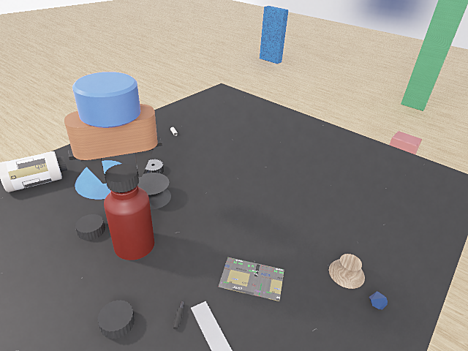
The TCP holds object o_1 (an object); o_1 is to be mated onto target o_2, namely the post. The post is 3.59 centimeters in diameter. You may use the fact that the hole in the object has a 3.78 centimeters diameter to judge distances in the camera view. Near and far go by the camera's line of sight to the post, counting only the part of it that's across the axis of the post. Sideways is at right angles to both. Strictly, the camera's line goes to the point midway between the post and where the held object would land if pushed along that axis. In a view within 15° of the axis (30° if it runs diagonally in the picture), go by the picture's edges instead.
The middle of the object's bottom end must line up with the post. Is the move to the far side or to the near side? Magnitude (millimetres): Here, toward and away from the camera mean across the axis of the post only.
Can't tell exactly from this view: somewhere between 3.0 mm to the near side and 7.0 mm to the far side. A closer look or another angle would help.
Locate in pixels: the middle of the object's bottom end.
[123, 182]
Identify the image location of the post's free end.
[124, 186]
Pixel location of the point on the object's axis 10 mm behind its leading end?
[122, 176]
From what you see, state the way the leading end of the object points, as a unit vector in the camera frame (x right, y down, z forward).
[-0.05, 0.81, 0.59]
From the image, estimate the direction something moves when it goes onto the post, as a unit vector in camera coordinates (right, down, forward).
[-0.05, 0.81, 0.59]
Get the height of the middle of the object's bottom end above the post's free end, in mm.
5.8 mm
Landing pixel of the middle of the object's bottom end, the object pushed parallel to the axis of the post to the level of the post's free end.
[123, 186]
